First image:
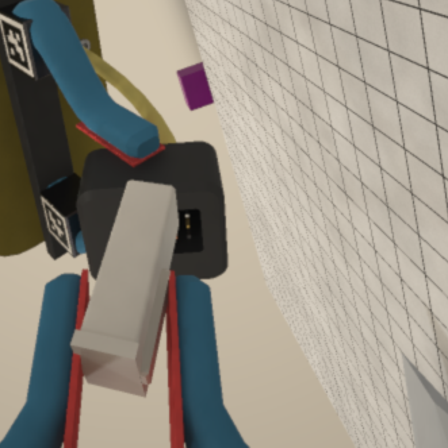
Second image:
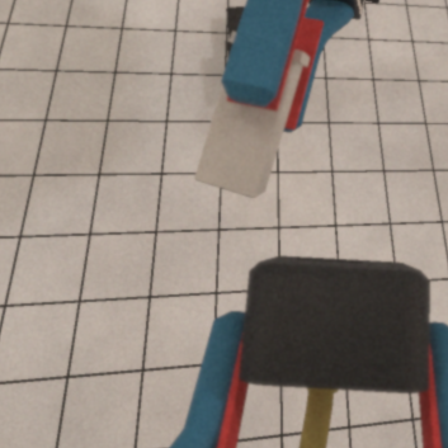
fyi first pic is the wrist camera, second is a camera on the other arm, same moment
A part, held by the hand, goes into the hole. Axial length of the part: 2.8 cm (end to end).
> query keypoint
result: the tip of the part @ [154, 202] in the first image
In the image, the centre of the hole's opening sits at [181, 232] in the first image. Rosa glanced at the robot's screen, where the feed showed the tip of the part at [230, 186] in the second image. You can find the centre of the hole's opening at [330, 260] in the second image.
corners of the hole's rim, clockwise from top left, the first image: [158, 211], [200, 208], [203, 251], [163, 254]
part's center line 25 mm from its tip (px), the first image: [115, 349]
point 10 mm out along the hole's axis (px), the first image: [184, 269]
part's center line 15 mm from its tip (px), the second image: [253, 110]
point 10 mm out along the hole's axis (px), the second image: [333, 206]
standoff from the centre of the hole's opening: 12.5 mm
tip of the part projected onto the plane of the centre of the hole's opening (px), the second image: [222, 255]
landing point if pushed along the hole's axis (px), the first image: [154, 159]
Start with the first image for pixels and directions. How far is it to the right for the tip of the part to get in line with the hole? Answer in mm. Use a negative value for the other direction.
5.2
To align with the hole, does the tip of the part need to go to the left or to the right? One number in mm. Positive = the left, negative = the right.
-5.2
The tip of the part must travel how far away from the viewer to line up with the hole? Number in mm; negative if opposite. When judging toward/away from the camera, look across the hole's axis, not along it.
19.3
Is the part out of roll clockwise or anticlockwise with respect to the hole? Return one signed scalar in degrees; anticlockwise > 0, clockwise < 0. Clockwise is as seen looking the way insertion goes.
-2
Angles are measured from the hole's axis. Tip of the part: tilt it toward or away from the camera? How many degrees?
Away, 15°
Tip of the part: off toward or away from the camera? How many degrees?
Toward, 15°
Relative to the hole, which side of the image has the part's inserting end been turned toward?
Right
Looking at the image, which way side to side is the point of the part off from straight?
Right
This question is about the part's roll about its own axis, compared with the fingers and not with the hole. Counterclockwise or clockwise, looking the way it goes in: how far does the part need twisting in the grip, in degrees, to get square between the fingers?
clockwise, 8 degrees
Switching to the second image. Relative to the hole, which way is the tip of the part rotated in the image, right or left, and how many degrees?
Left, 12 degrees
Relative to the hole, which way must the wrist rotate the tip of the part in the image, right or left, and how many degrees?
Right, 12 degrees
